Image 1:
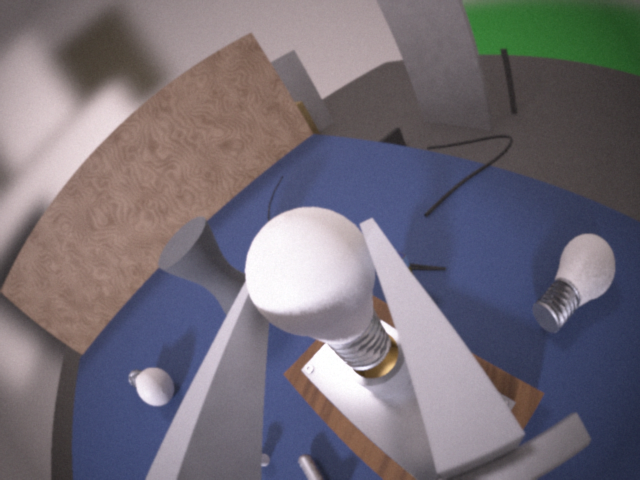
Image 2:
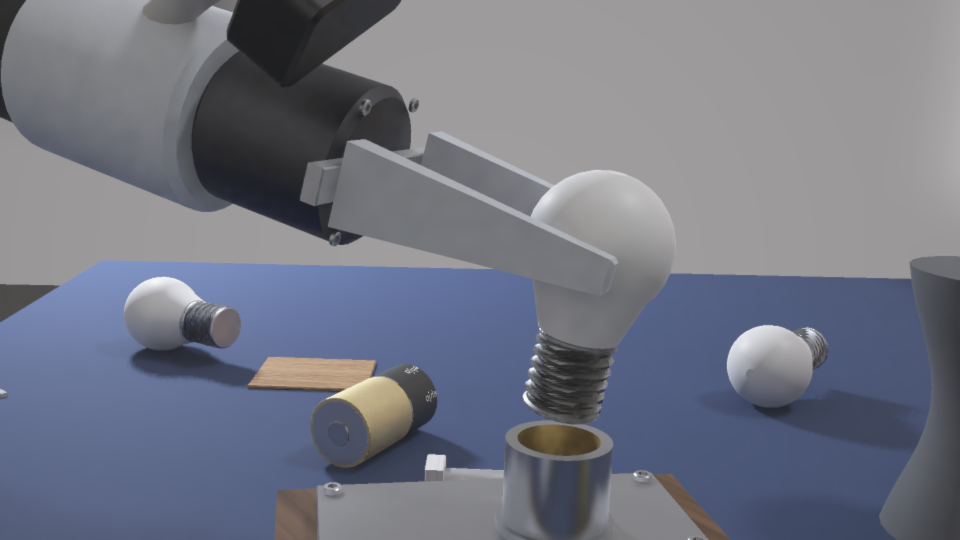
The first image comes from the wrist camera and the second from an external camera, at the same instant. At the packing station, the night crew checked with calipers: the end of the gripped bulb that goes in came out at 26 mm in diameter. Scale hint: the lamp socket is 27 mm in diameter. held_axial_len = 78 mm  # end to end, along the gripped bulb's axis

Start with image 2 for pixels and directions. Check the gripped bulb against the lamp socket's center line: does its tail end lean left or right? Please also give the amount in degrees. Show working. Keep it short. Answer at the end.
Bottom at [560, 408]
50 mm back along its center line: [596, 260]
If it were straight, that would be at [569, 254]
The difference has a component of 27.0 px right
At about 3.25 px/mm, that's 27.0 / 3.25 = 8.3 mm
Its tail end leans asin(8.3 / 50) = 10° that way, so its bottom points left
Answer: right, 10°
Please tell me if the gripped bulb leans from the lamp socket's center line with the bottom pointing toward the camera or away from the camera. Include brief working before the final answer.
If it were straight, the gripped bulb would be seen about 71° from end-on
It's seen about 68° from end-on
Its tail end leans 71 - 68 = 3° toward the camera, so its bottom points away from the camera
Answer: away
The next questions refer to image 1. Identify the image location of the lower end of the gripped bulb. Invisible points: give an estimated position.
[366, 348]
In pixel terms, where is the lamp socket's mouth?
[373, 353]
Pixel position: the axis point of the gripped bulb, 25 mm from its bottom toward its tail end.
[345, 319]
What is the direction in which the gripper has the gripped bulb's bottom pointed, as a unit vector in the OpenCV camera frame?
[0.47, 0.75, 0.47]
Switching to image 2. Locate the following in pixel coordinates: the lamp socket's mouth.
[559, 439]
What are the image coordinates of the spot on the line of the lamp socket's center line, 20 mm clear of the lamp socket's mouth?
[562, 380]
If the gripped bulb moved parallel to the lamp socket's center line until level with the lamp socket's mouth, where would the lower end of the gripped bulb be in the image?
[558, 438]
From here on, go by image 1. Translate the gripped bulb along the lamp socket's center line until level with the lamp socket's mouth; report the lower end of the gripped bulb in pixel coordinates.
[372, 354]
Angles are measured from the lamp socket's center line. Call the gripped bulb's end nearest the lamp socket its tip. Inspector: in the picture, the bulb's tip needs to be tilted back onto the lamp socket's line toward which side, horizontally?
Left
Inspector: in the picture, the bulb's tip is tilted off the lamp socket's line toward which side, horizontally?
Right
